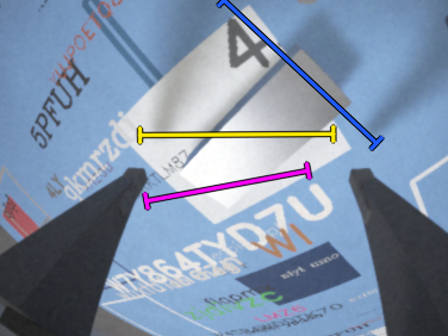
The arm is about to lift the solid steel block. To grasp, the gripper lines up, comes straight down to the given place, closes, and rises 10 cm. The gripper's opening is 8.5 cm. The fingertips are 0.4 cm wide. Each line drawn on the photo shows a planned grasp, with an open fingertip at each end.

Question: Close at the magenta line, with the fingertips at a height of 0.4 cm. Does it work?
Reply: No
